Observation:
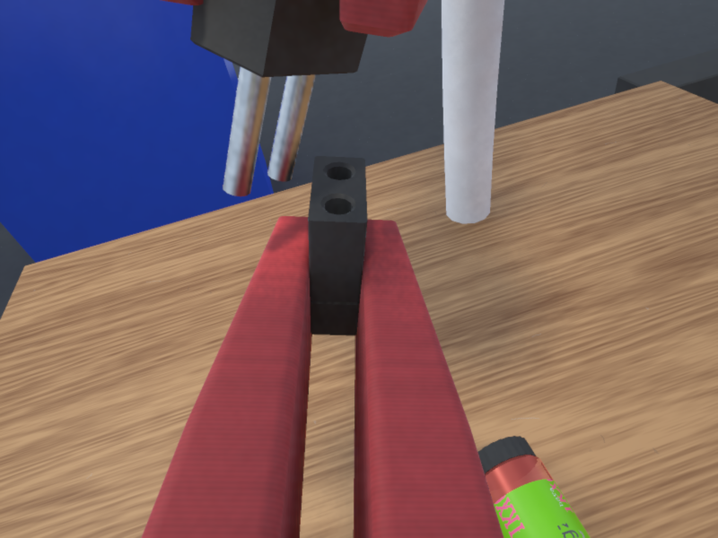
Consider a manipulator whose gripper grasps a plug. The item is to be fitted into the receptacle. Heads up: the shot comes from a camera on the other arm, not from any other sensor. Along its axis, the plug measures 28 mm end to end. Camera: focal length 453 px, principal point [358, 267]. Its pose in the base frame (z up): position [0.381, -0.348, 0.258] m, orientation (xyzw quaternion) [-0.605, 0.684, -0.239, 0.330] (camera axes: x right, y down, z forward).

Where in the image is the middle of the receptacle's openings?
[339, 186]
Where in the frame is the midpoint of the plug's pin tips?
[259, 182]
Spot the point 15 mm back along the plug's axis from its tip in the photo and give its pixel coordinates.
[283, 56]
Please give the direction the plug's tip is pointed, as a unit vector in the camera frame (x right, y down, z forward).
[-0.29, 0.79, 0.54]
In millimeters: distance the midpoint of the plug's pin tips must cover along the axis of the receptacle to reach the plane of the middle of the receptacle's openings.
4.1 mm
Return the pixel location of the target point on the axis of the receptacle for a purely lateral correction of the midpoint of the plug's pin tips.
[339, 161]
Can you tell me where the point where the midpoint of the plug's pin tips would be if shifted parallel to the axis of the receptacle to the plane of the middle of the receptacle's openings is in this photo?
[262, 208]
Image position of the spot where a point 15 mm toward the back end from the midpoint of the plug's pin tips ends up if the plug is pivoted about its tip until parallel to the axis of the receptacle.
[245, 57]
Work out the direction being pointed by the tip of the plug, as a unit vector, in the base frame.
[-0.11, 0.45, -0.89]
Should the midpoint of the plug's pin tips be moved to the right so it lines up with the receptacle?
Yes
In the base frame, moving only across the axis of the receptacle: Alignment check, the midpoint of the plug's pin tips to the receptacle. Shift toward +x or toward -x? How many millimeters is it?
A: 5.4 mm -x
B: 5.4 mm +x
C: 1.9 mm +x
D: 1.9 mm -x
B
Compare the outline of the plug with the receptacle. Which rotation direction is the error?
Clockwise
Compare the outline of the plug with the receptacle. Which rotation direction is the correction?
Counterclockwise
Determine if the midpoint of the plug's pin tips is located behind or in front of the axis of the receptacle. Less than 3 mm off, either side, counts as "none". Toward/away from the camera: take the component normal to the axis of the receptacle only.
In front
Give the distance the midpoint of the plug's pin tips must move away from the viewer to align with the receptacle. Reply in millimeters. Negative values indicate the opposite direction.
4.8
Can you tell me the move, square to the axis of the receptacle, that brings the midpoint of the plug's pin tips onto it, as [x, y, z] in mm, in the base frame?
[5.4, -9.9, -2.0]
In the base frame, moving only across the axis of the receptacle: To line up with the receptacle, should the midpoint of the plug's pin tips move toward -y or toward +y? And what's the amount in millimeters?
9.9 mm -y
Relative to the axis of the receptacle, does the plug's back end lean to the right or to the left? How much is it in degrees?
14.4 degrees right
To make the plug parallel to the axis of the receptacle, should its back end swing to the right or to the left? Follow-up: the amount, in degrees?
14.4 degrees left
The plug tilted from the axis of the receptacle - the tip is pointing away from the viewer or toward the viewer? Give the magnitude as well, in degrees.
8.6 degrees toward
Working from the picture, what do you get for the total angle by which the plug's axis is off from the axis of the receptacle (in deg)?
16.8
